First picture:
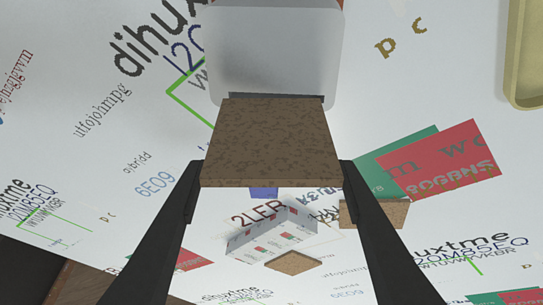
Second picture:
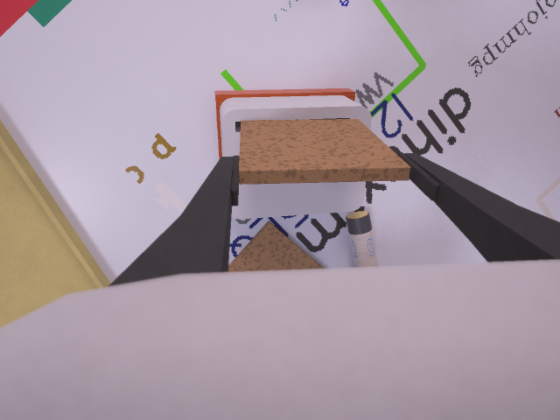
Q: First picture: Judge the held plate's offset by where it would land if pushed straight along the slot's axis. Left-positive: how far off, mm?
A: 2.0 mm

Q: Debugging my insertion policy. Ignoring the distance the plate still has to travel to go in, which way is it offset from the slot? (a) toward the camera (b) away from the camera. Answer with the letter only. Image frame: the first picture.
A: b

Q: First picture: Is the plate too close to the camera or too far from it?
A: Too far

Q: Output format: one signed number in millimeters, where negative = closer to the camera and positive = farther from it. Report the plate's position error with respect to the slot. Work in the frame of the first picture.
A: 1.4

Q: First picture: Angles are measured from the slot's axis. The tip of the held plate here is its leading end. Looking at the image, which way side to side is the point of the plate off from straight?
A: Left
